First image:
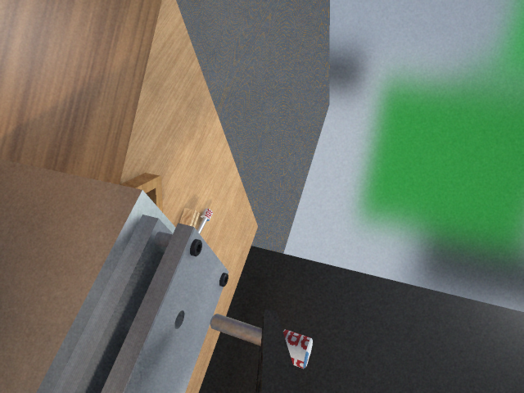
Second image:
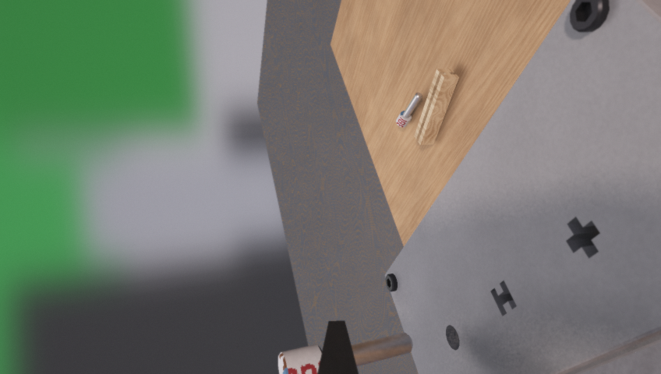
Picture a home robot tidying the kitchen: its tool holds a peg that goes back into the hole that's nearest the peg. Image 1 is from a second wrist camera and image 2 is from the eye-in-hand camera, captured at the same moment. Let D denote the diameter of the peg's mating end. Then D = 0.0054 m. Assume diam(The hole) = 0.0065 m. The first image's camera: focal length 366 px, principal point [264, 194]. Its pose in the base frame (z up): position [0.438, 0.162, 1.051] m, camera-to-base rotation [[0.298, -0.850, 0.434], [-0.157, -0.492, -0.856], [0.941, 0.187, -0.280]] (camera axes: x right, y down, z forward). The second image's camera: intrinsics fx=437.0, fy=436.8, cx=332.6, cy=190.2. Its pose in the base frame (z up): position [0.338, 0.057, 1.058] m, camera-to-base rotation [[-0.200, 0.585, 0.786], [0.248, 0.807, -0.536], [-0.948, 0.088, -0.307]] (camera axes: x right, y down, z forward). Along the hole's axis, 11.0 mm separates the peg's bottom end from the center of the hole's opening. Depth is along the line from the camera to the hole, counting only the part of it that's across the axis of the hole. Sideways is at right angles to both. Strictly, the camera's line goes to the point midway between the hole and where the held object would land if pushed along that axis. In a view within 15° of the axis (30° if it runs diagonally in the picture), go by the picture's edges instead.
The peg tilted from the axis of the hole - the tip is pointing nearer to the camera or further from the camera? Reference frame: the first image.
Further

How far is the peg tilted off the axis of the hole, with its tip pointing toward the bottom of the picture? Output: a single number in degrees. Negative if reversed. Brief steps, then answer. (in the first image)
Tip at [212, 320]
30 mm back along its center line: [293, 348]
If it were straight, that would be at [294, 346]
The difference has a component of 2.4 px toward the bottom of the picture
At about 3.25 px/mm, that's 2.4 / 3.25 = 0.7 mm
Its back end leans asin(0.7 / 30) = 1° that way, so its tip points toward the top of the picture
So: -1

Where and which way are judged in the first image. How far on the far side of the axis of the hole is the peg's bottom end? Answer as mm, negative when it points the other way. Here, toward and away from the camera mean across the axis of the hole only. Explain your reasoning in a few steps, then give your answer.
The first image: tip at [212, 320], hole at [179, 319]
The second image: tip at [409, 341], hole at [452, 337]
Let g be the gap along the axis, d the offset away from the first image's camera, and s the offset downward in the first image
s ≈ -3.1 mm
In the first image it looks 10.9 mm out along the axis: 0.92 g + 0.4 d = 10.9
In the second image it looks -1.2 mm across the axis (down is positive): -0.96 d - 0.29 s = -1.2
Solving: g = 10.9 mm, d = 2.2 mm
So: +2.2
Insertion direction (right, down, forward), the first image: [-0.94, -0.19, 0.28]
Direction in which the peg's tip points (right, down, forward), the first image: [-0.93, -0.20, 0.32]
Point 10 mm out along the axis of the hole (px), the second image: [419, 344]
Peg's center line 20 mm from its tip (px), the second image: [341, 358]
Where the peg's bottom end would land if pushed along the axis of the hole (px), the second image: [444, 334]
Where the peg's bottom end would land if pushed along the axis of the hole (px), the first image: [185, 311]
